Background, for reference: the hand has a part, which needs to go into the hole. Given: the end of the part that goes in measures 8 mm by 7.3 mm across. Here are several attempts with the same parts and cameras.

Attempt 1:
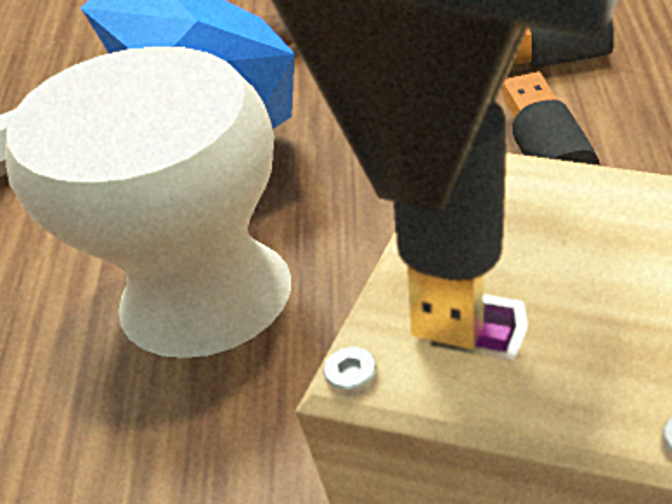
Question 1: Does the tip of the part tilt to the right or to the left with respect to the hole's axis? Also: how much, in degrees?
5° left
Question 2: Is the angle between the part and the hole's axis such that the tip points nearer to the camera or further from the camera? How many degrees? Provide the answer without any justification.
0°
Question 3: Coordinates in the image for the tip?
(451, 324)
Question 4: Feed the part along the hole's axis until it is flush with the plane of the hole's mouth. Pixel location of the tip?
(451, 326)
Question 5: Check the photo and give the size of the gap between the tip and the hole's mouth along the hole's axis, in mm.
0.5

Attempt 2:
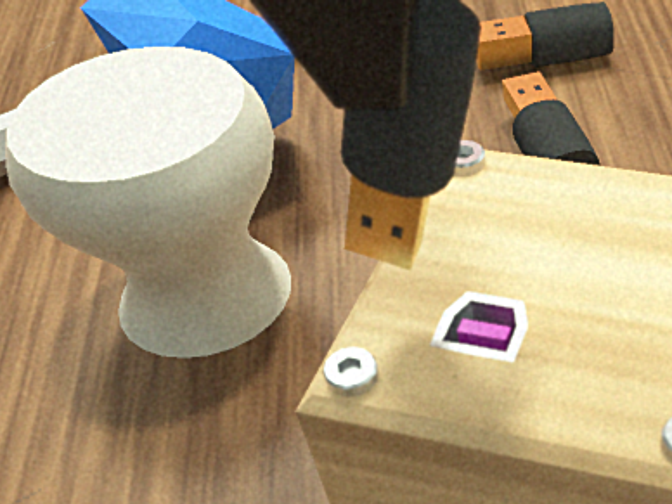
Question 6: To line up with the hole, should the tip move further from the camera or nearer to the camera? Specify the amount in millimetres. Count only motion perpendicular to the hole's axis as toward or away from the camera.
4.5 mm nearer
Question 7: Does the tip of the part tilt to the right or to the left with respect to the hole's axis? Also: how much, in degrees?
14° left
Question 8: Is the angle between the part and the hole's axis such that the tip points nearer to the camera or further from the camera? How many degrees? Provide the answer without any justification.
7° further
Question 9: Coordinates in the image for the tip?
(386, 240)
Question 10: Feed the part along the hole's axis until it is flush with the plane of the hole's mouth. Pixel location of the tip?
(401, 311)
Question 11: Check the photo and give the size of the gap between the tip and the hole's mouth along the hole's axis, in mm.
11.9

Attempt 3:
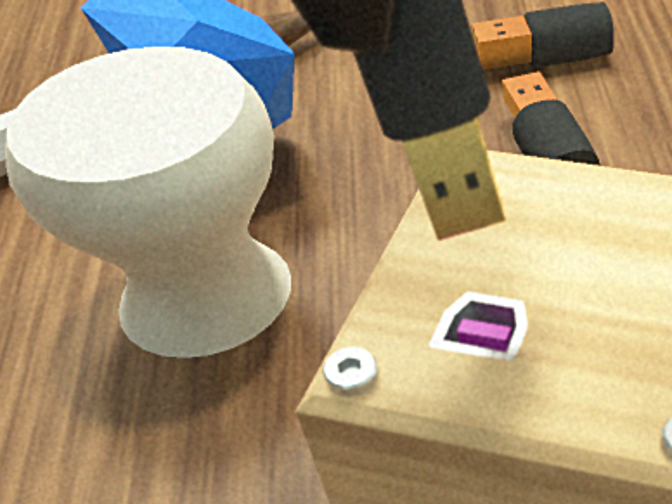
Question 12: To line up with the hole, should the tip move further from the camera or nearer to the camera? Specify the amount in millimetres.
1.9 mm nearer
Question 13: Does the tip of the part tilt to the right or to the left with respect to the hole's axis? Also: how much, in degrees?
12° right
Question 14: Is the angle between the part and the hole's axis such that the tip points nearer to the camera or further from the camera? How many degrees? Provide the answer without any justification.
17° nearer
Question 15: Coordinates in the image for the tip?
(471, 219)
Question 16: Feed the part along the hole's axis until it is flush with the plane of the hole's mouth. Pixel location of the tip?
(482, 314)
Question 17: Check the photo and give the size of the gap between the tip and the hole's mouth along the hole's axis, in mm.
15.4

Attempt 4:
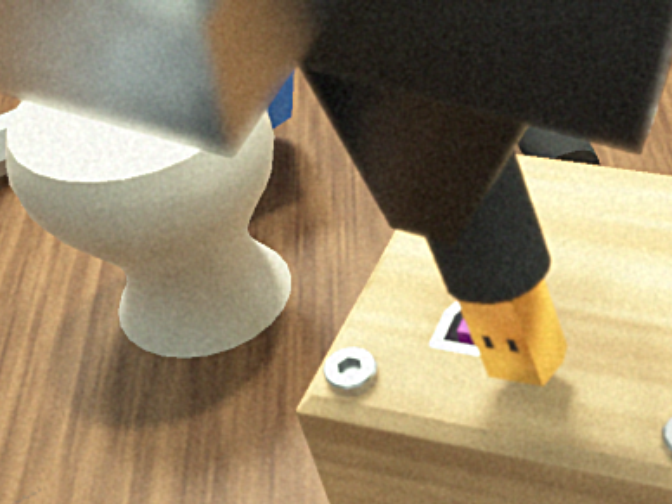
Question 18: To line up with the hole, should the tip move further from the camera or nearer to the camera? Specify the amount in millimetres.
10.1 mm further
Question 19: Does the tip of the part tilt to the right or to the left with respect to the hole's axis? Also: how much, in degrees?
14° right
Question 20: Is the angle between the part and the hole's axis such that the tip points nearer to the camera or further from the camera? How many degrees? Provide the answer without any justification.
14° nearer
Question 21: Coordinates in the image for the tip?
(532, 363)
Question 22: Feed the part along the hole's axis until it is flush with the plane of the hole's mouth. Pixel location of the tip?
(533, 381)
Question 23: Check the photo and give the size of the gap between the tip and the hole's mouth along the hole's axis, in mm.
3.1

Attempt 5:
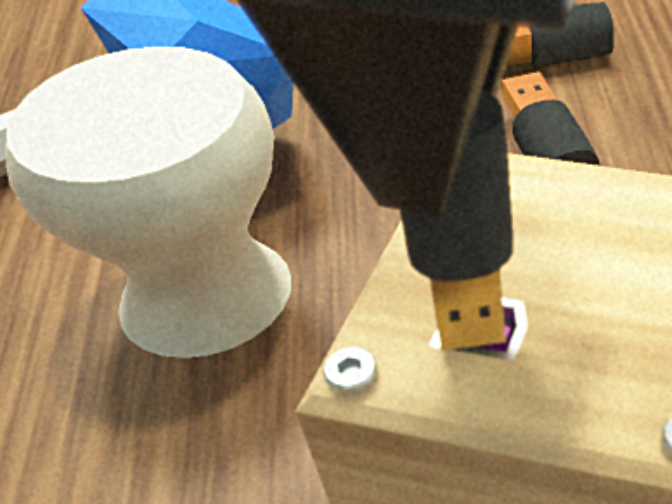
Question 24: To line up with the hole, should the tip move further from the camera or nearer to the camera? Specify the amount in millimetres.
1.1 mm further
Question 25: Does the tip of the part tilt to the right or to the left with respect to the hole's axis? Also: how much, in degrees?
0°
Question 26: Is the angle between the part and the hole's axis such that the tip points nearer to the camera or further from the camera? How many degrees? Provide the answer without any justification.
1° nearer
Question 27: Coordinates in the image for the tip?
(469, 326)
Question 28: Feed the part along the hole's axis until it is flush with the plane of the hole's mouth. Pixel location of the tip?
(470, 332)
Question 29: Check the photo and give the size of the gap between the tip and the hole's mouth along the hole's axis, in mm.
1.1

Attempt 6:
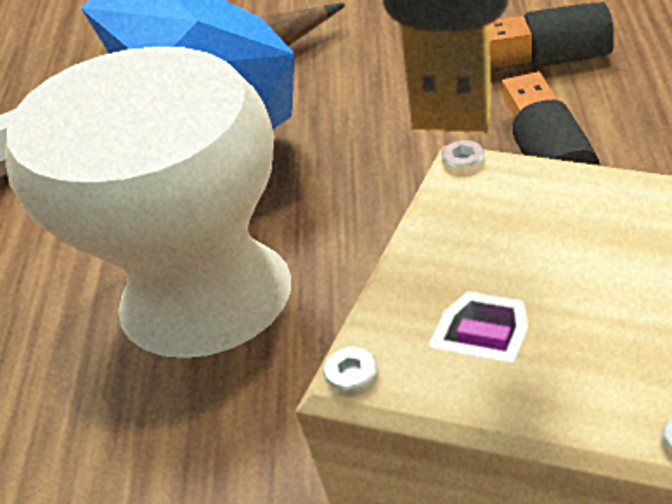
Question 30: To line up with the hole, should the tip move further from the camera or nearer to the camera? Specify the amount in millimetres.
5.8 mm nearer
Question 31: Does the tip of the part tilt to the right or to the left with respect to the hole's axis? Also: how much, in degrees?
2° left
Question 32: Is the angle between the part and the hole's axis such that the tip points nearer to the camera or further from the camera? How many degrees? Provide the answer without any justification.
0°
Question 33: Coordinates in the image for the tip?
(453, 113)
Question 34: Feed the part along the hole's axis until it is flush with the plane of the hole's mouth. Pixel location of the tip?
(474, 293)
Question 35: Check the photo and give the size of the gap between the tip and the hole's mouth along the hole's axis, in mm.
26.7

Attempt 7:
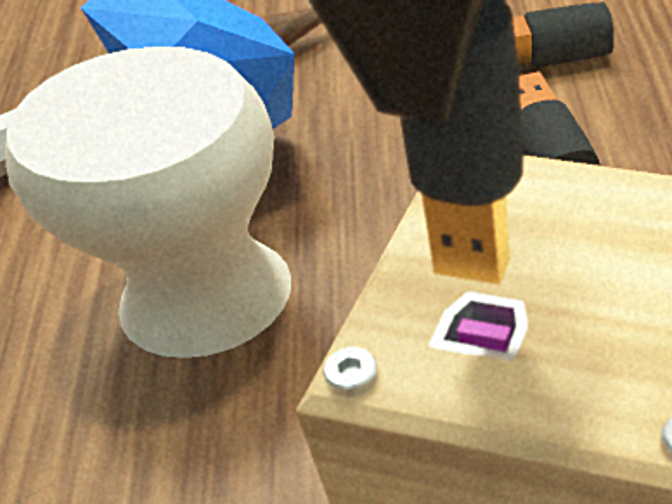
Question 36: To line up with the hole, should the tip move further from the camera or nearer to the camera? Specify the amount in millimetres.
0.0 mm
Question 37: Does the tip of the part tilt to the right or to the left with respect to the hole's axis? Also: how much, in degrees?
0°
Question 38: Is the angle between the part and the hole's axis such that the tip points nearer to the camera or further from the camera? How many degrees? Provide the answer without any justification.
0°
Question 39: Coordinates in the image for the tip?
(476, 260)
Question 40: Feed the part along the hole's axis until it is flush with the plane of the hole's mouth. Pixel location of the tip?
(483, 324)
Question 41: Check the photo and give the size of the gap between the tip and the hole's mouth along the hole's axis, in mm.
10.9
